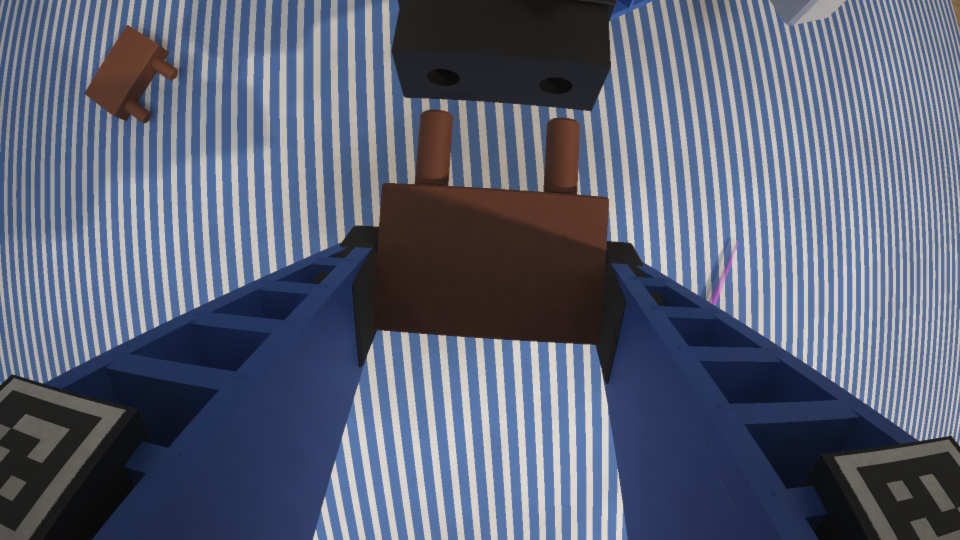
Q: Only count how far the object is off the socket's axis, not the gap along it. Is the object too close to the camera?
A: Yes.

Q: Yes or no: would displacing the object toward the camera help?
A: No

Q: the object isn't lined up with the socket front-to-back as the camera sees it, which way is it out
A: forward, toward the camera

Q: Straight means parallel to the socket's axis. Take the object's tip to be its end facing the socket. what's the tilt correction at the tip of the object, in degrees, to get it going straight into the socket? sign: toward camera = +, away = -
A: -12°

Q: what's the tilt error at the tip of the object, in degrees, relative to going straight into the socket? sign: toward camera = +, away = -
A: +12°

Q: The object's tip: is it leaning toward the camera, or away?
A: toward

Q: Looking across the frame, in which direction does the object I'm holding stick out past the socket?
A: To the right.
